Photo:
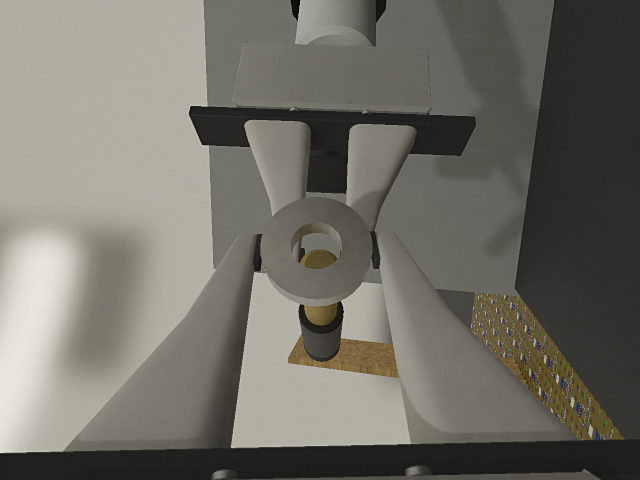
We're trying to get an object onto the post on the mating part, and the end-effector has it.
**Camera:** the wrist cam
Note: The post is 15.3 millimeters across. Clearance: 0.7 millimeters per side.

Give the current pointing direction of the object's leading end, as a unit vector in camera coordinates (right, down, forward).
[0.01, 0.43, 0.90]

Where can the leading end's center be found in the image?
[316, 254]

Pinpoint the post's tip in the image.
[319, 265]

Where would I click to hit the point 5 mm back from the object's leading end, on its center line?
[316, 248]

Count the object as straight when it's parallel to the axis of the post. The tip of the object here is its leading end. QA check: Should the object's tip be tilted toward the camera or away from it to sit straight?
The tip should be tilted 3° toward the camera.

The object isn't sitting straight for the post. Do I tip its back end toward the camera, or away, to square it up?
Away

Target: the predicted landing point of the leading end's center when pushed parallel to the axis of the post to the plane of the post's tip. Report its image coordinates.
[317, 269]

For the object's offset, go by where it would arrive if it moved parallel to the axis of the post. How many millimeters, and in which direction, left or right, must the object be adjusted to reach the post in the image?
1 mm, right

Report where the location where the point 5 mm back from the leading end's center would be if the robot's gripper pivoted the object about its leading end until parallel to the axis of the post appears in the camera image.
[316, 248]

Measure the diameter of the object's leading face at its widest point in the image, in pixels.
106

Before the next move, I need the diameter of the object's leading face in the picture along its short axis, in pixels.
97

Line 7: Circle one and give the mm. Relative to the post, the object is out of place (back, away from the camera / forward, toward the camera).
Forward, toward the camera, 2 mm

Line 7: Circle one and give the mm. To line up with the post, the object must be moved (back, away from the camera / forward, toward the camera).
Back, away from the camera, 2 mm

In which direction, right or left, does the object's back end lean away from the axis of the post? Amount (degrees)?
1° right

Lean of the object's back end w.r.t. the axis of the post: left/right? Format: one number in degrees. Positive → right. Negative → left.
1

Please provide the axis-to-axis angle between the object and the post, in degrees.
3
